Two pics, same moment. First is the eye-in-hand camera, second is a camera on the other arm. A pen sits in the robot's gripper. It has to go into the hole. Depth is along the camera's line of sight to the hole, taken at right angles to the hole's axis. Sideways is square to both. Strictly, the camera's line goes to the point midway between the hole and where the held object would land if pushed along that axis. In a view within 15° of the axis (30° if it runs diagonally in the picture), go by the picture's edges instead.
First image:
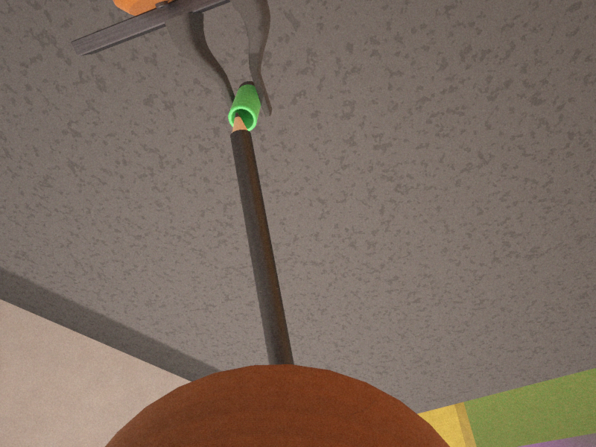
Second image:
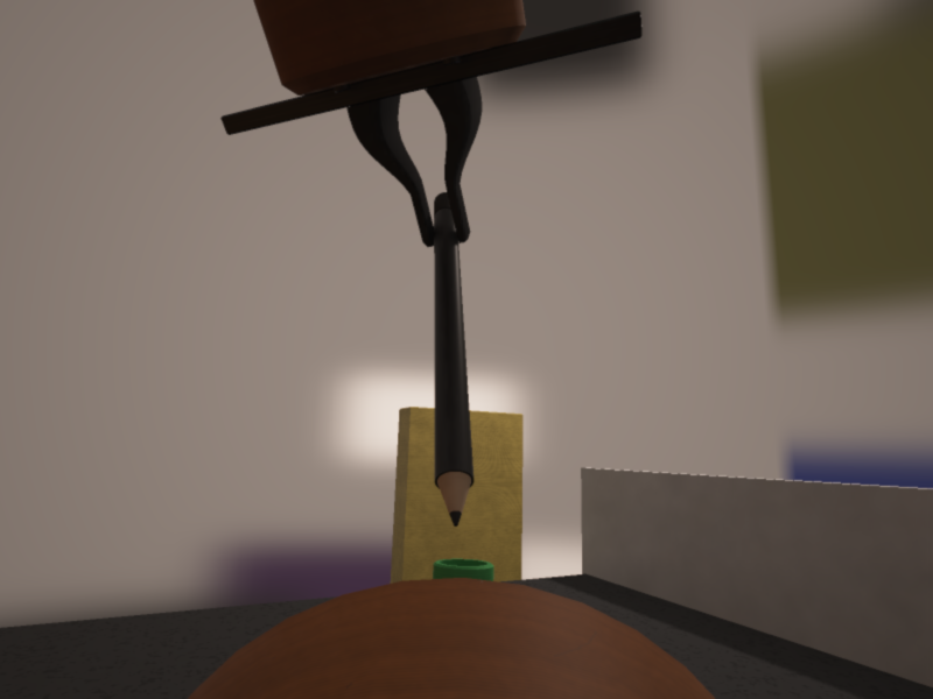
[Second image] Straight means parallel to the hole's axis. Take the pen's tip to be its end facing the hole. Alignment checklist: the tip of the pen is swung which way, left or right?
right
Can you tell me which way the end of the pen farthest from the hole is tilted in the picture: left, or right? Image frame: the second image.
Left
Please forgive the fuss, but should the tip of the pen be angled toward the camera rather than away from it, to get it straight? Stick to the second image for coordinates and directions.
No
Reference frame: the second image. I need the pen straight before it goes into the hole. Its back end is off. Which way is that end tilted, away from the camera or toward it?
Away from the camera.
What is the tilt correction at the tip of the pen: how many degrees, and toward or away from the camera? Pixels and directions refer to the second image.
34° away from the camera
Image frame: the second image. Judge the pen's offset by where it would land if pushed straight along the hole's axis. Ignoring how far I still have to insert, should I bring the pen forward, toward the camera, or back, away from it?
I should bring it back.
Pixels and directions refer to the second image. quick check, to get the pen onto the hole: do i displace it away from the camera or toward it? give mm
away from the camera, 6.4 mm
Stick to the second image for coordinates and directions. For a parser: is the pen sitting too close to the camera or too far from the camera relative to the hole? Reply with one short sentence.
It is too close to the camera.
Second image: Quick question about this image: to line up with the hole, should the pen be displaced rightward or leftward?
It should be displaced rightward.
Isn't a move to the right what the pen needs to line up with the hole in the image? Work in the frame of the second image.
Yes
